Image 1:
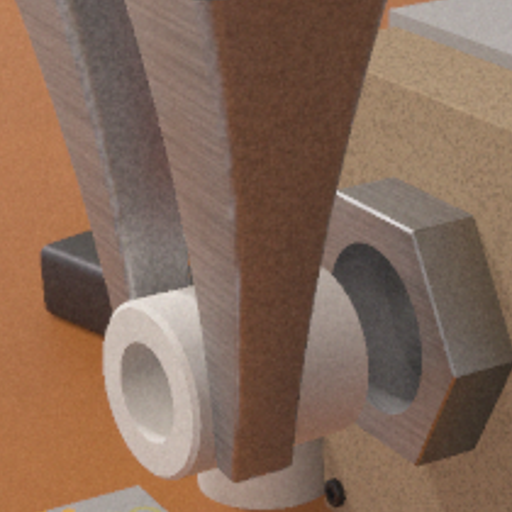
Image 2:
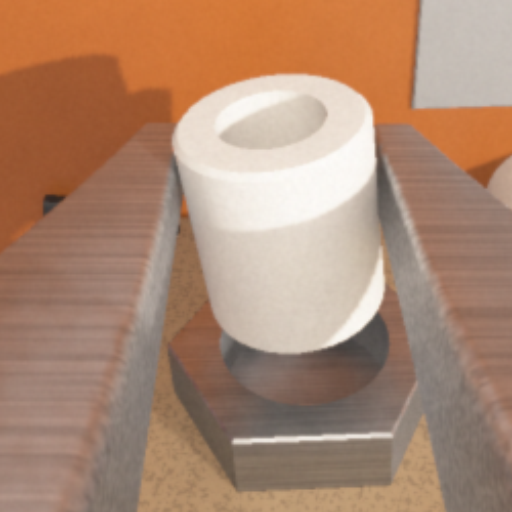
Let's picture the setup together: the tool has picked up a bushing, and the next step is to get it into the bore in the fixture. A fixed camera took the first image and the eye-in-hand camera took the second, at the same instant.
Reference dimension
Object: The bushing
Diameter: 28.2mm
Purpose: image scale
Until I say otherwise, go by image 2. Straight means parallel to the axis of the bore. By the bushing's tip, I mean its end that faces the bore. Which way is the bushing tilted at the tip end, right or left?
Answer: Right
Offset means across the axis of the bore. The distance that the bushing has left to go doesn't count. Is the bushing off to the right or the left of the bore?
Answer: It's off to the left.
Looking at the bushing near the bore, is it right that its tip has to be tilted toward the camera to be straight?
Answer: Yes
